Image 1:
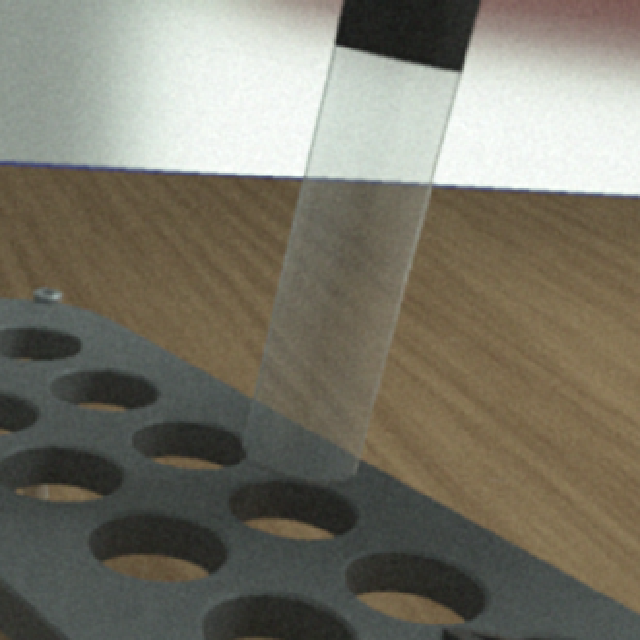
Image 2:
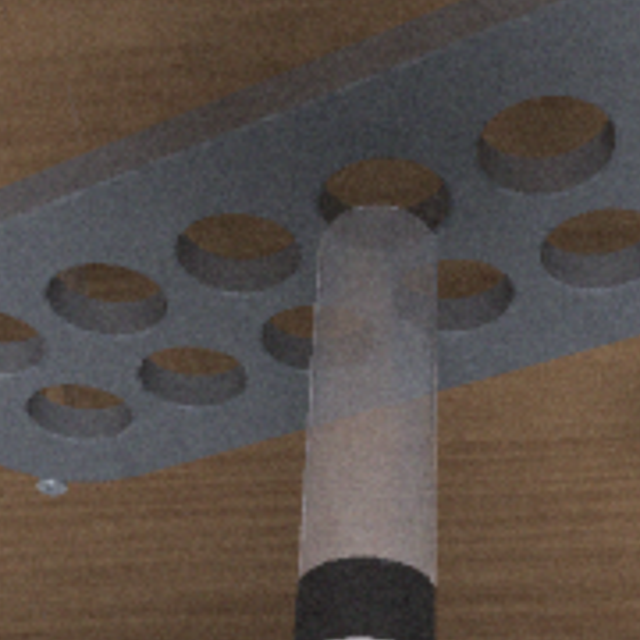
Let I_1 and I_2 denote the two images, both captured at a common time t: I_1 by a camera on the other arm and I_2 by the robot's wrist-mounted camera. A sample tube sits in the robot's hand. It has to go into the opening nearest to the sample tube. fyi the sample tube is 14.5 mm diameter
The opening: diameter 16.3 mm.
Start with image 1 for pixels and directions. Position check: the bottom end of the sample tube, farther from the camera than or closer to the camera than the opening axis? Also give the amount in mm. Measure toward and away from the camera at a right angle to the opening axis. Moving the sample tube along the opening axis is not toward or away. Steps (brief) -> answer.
Image 1: tip at [298, 463], opening at [292, 506]
Image 2: tip at [378, 243], opening at [384, 206]
Let g be the gap along the axis, d the offset away from image 1's camera, and s the offset to the right in image 1
s ≈ -0.2 mm
In image 1 it looks 5.5 mm out along the axis: 0.9 g + 0.44 d = 5.5
In image 2 it looks -0.7 mm across the axis (right is positive): -0.94 d + 0.34 s = -0.7
Solving: g = 5.8 mm, d = 0.7 mm
Answer: 0.7 mm farther

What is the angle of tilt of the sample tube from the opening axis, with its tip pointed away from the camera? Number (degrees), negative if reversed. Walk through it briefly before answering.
If it were straight, the sample tube would be seen about 66° from end-on
It's seen about 69° from end-on
Its rear end leans 69 - 66 = 3° farther from the camera, so its tip points closer to the camera
Answer: -3

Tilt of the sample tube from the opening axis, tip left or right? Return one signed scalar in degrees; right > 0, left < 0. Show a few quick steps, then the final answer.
Tip at [298, 463]
50 mm back along its center line: [399, 51]
If it were straight, that would be at [365, 47]
The difference has a component of 34.6 px right
At about 9.18 px/mm, that's 34.6 / 9.18 = 3.8 mm
Its rear end leans asin(3.8 / 50) = 4° that way, so its tip points left
Answer: -4

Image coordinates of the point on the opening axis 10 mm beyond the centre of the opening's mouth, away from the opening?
[304, 434]

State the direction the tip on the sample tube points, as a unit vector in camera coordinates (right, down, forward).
[-0.19, 0.91, 0.37]

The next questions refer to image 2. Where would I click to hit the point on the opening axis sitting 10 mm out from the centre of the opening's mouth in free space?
[384, 272]

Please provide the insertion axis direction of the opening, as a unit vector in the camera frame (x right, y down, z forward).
[0.00, -0.91, 0.41]

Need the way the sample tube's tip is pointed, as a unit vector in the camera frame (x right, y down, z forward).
[0.03, -0.87, 0.49]

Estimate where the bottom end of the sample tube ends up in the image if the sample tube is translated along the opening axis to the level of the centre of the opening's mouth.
[378, 206]

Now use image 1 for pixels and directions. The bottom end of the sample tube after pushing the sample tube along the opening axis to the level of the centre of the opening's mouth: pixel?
[291, 503]

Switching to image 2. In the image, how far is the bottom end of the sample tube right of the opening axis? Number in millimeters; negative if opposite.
-0.7
